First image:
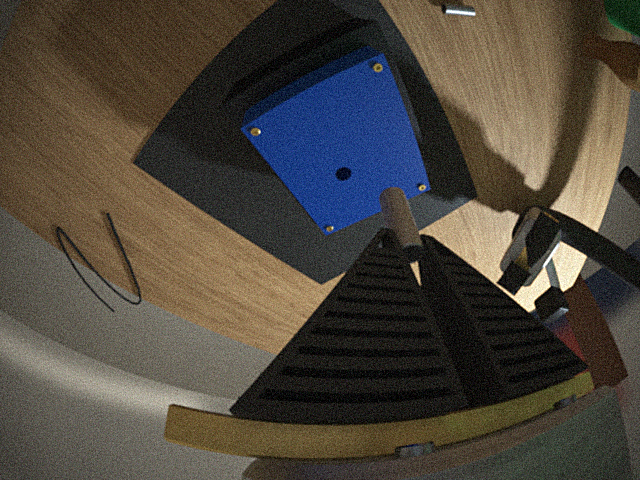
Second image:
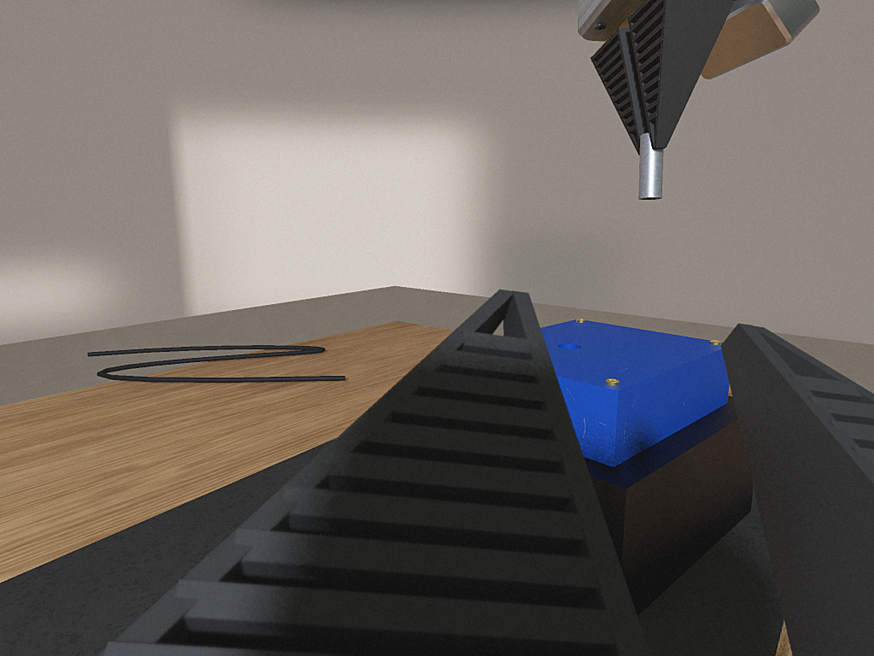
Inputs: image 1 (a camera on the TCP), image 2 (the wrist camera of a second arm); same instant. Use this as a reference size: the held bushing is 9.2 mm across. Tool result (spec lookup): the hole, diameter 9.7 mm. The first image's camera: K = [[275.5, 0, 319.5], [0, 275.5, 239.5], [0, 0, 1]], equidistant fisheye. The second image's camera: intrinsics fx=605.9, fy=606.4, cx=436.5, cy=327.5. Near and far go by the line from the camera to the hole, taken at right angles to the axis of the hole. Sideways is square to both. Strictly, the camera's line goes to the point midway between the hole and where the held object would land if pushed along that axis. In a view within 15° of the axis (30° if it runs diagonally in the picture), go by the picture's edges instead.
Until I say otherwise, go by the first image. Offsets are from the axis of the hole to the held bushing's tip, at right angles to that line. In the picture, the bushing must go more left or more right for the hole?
More left
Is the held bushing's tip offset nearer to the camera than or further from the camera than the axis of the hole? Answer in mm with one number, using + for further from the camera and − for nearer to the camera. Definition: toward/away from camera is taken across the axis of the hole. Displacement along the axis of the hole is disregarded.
-27.9
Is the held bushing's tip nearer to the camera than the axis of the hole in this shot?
Yes
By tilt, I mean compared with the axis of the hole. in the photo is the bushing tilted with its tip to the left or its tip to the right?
right
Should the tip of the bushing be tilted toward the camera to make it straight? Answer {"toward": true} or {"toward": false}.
{"toward": true}
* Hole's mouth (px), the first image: (343, 174)
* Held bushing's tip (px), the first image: (392, 197)
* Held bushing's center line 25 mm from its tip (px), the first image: (408, 252)
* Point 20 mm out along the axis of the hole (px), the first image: (350, 195)
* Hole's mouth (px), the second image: (569, 346)
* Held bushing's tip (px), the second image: (650, 198)
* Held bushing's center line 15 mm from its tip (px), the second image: (651, 161)
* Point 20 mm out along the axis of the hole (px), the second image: (571, 300)
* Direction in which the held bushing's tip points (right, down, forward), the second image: [0.00, 1.00, 0.08]
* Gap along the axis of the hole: 61.7 mm
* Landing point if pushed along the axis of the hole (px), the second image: (640, 343)
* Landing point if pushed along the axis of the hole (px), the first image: (353, 123)
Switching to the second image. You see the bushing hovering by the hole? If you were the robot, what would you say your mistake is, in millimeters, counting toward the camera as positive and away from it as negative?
-13.4 mm
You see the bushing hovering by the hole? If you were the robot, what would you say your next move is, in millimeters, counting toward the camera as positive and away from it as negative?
+13.4 mm
